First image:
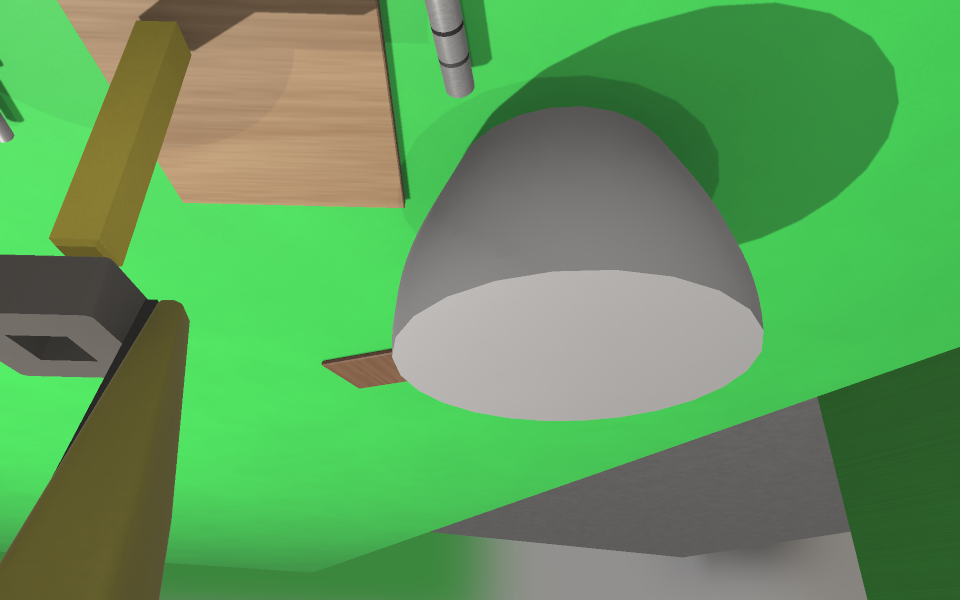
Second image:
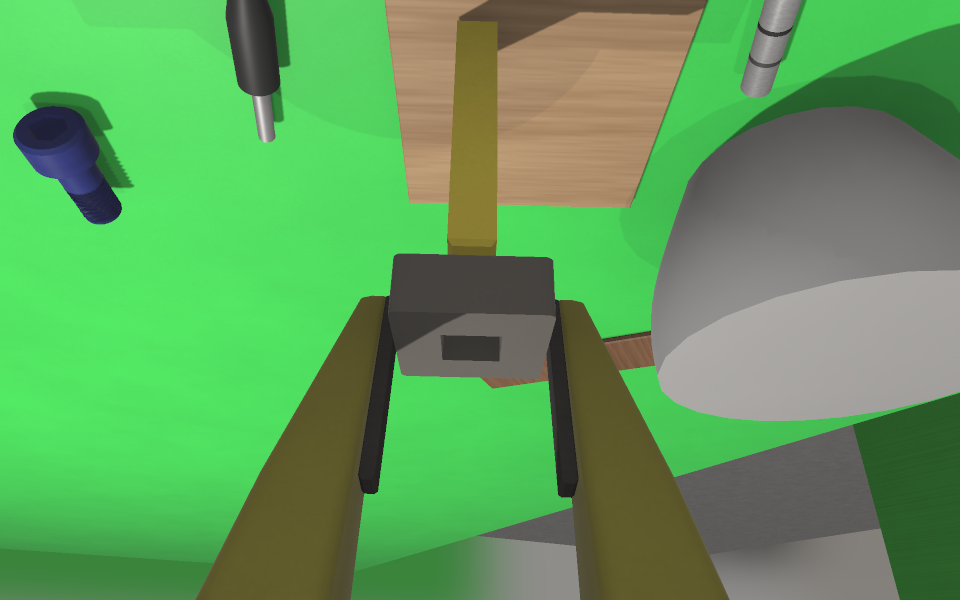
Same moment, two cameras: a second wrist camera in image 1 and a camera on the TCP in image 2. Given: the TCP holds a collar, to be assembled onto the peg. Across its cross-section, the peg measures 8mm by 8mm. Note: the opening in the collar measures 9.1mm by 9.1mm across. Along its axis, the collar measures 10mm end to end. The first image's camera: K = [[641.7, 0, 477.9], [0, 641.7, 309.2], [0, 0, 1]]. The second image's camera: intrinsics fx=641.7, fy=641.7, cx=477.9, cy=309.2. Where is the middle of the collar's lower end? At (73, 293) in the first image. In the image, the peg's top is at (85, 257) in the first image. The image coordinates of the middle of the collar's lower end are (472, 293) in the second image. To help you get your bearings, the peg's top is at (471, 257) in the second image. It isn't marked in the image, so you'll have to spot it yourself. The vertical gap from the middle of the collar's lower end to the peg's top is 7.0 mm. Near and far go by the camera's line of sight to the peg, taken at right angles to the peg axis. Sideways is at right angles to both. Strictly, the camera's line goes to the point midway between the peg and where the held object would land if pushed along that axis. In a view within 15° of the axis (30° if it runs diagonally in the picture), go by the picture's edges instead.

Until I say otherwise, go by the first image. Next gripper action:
It's lined up and straight, so push it straight on.
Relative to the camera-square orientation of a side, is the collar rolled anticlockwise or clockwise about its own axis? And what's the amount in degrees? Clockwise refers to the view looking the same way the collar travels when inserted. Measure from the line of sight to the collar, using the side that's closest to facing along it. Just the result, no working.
anticlockwise, 35°
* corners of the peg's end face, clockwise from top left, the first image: (55, 245), (94, 246), (113, 267), (76, 266)
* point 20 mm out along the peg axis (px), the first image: (44, 369)
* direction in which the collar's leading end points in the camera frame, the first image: [0.02, -0.88, 0.47]
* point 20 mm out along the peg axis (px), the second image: (469, 369)
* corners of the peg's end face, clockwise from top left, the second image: (452, 245), (491, 246), (490, 267), (453, 266)
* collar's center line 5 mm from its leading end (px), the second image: (471, 321)
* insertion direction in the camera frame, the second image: [0.02, -0.88, 0.47]
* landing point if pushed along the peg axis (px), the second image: (473, 256)
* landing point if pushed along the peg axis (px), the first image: (86, 256)
